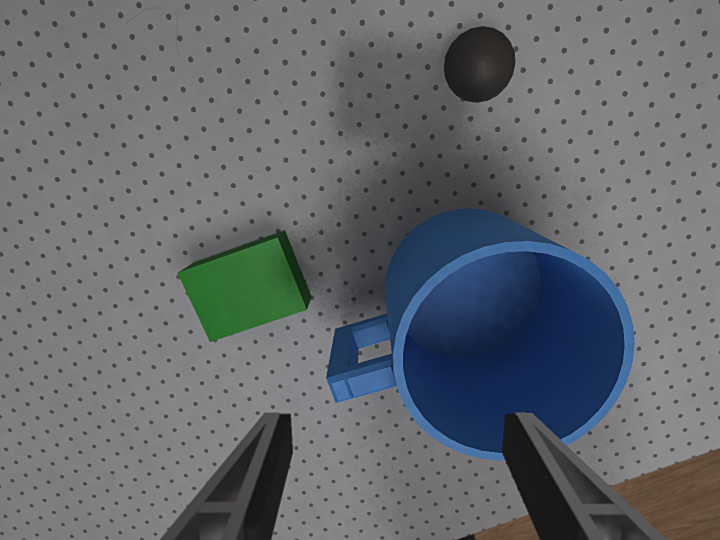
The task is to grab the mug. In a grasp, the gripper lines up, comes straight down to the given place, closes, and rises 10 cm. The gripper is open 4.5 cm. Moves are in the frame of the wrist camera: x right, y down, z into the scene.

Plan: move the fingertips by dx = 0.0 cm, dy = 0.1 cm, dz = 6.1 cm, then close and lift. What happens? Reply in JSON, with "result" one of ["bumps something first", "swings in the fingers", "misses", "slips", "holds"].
{"result": "misses"}

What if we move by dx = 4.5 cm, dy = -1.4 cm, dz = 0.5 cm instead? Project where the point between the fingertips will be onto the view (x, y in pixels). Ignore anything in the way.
(595, 365)

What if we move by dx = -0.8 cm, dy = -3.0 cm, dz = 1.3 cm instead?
(360, 291)

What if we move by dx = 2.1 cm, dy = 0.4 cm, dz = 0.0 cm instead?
(492, 452)

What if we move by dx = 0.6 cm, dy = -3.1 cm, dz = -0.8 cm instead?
(428, 290)

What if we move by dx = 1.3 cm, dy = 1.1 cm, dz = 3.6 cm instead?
(431, 428)

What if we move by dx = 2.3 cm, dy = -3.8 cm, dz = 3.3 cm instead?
(468, 258)

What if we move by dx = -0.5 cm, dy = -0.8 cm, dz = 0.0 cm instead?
(372, 394)

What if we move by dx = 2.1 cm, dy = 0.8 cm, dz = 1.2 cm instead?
(481, 446)
